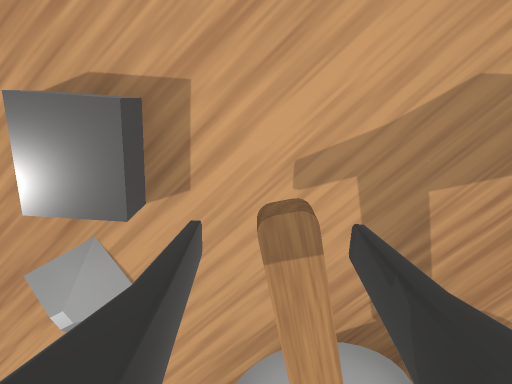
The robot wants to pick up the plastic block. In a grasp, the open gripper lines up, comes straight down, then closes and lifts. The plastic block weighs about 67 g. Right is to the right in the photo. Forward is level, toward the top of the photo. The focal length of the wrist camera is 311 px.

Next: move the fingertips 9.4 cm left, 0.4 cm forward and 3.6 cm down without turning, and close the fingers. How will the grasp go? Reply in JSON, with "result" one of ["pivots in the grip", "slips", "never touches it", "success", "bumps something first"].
{"result": "success"}

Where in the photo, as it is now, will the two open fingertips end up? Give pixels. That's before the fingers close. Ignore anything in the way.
[32, 200] and [151, 203]

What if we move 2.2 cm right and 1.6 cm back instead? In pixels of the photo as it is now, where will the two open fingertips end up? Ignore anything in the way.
[253, 270] and [396, 274]

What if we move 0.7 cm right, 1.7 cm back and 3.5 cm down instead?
[226, 238] and [341, 240]

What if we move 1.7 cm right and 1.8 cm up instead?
[240, 259] and [410, 263]

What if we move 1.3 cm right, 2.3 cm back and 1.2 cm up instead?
[231, 300] and [384, 303]
